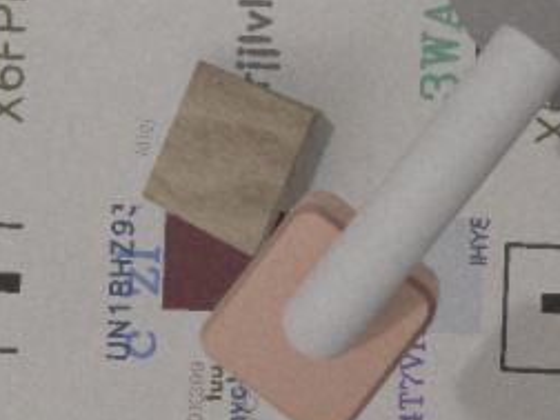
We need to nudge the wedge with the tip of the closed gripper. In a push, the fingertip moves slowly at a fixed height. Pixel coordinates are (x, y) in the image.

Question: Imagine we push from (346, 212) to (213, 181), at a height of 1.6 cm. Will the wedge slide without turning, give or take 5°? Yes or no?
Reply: No

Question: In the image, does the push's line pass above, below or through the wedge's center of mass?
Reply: Below it

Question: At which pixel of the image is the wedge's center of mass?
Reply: (244, 162)

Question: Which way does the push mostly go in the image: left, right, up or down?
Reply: left
